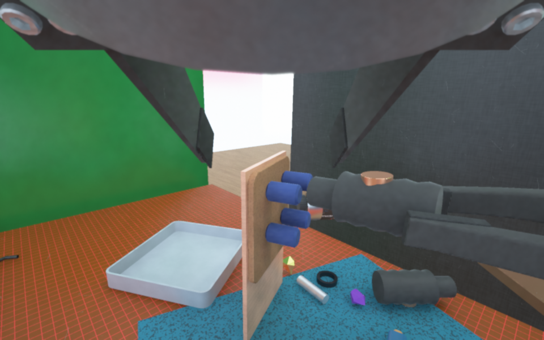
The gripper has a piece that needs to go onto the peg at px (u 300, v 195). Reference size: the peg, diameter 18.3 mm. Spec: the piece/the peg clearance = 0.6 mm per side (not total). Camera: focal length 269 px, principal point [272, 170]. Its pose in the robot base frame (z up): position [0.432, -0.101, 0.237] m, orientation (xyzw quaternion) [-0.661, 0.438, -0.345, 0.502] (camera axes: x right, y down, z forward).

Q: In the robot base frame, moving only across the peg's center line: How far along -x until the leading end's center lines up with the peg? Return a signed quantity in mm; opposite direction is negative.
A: -18
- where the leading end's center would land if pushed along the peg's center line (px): [294, 188]
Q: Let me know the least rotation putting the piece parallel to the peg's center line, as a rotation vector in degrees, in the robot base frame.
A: [3, 0, 16]
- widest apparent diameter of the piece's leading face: 30 px
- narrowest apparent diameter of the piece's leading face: 14 px
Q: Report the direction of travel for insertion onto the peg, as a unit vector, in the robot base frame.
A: [0.00, 1.00, 0.00]
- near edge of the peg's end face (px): [297, 195]
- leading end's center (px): [313, 191]
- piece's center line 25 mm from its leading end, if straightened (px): [346, 195]
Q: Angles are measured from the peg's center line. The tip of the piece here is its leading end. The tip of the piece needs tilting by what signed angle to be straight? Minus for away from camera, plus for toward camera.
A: +16°
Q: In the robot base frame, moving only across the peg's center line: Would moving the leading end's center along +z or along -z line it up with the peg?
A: -z
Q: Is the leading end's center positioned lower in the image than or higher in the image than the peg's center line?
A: higher
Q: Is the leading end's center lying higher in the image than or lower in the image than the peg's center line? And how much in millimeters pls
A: 5 mm higher
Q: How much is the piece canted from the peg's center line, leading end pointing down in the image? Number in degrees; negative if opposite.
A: -2
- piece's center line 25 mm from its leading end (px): [344, 196]
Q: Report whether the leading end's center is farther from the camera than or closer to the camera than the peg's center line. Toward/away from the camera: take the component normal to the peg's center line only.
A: closer
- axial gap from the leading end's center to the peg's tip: 16 mm
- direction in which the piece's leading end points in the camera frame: [-0.78, -0.12, 0.61]
